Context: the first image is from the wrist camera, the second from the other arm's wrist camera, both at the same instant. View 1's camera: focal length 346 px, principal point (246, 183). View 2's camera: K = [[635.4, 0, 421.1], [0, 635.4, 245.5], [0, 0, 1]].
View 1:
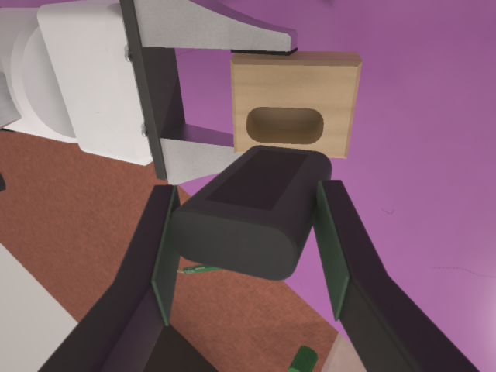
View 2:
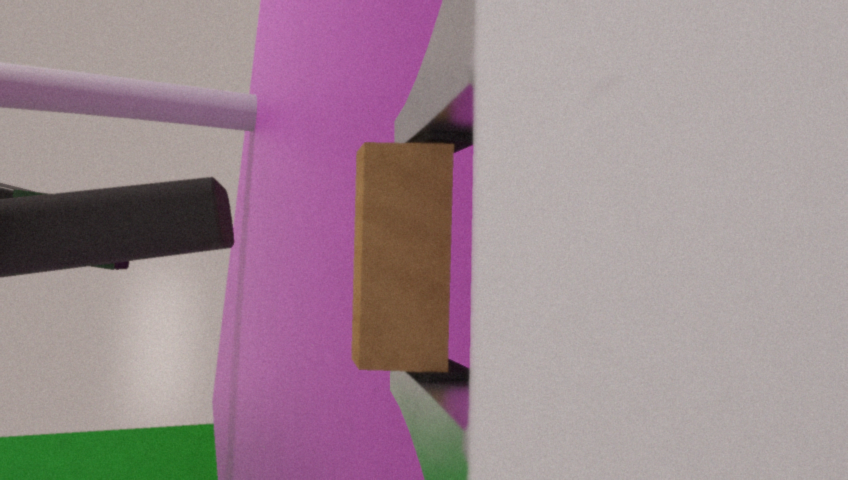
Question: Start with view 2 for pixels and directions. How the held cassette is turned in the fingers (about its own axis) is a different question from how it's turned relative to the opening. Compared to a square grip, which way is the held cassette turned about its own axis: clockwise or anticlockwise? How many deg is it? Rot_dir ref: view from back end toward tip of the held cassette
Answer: 2° clockwise
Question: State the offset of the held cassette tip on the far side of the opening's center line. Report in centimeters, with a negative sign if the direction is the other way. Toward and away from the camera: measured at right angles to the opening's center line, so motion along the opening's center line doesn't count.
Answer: +0.22
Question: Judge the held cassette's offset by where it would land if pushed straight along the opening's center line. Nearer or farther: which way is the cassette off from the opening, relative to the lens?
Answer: Farther
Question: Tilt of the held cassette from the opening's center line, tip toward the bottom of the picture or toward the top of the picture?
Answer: up
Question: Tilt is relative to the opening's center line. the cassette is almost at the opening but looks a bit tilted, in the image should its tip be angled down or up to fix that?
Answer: its tip should be angled down.
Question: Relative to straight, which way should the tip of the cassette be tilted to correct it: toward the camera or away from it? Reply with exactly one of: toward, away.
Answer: toward
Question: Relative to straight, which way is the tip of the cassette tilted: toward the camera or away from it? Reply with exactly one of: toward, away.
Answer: away
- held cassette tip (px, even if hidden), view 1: (287, 167)
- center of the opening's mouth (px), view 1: (284, 126)
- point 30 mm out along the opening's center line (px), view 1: (279, 164)
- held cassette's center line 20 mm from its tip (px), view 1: (267, 192)
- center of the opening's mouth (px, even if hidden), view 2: (366, 225)
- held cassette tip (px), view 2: (225, 214)
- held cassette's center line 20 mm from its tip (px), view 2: (118, 227)
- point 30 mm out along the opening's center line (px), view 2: (213, 221)
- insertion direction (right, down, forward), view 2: [1.00, 0.03, -0.02]
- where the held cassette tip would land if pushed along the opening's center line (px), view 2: (368, 217)
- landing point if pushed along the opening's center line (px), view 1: (289, 130)
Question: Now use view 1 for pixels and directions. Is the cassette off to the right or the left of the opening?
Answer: It's off to the right.
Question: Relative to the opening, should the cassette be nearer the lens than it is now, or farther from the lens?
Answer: Nearer
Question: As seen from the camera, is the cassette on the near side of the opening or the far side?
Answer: far
